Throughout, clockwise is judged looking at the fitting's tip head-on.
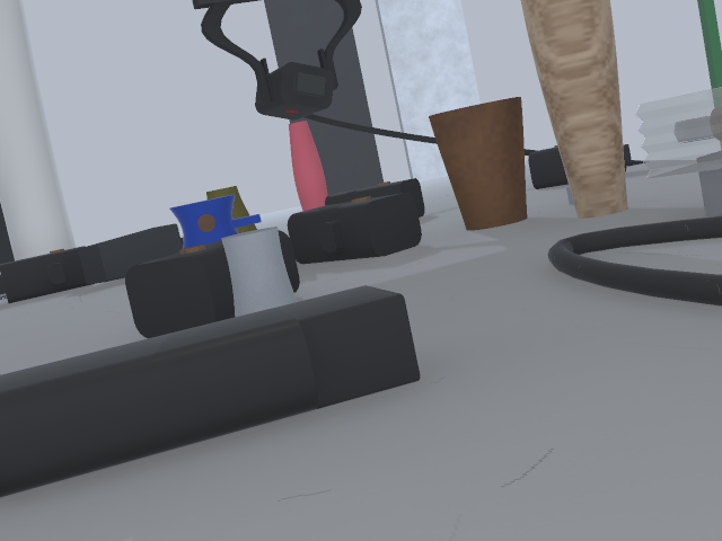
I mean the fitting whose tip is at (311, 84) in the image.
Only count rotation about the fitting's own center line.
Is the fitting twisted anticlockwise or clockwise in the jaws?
Clockwise
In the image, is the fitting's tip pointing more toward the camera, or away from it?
Toward
